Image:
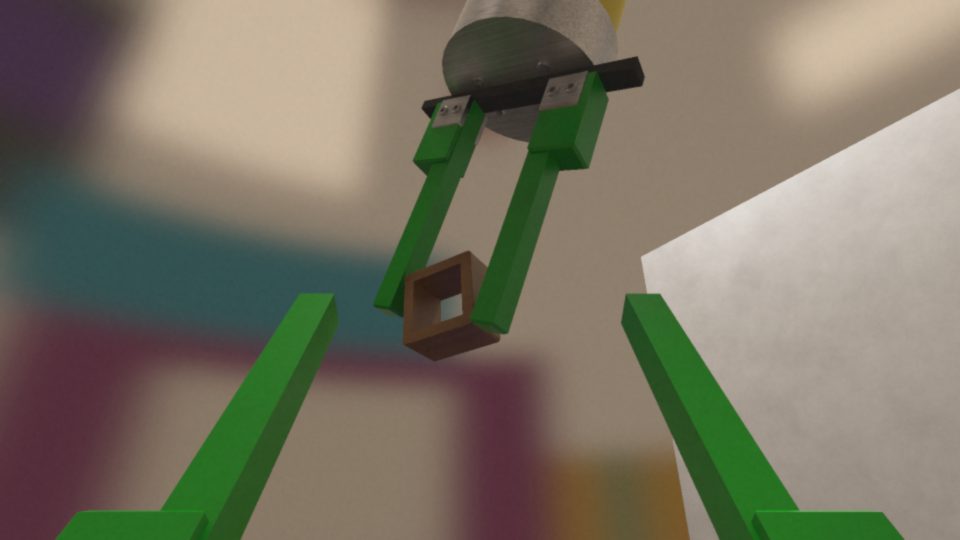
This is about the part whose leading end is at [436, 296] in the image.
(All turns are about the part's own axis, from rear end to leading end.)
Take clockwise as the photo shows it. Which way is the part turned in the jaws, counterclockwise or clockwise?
Counterclockwise
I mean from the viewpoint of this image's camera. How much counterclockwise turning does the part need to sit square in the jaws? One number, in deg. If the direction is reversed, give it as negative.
-25
